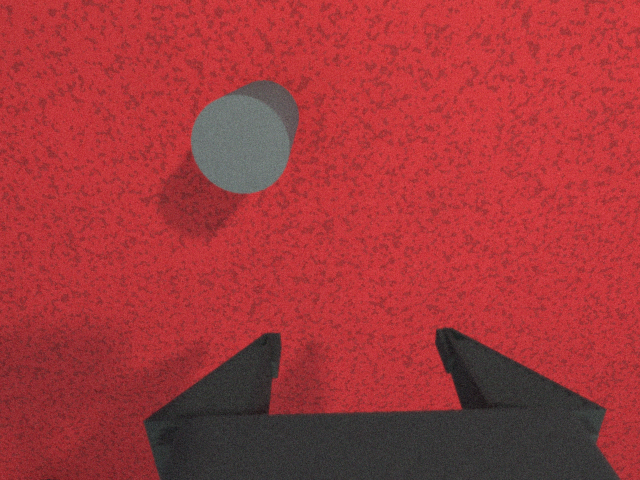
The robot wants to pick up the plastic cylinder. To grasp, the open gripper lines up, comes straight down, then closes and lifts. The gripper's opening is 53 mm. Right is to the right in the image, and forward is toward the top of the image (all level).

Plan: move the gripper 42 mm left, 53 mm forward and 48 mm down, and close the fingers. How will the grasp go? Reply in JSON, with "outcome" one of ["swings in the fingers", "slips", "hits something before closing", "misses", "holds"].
{"outcome": "holds"}

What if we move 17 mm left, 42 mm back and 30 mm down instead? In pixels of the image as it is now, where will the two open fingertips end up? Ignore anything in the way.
(253, 372) and (371, 369)

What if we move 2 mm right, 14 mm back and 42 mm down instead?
(294, 306) and (412, 302)
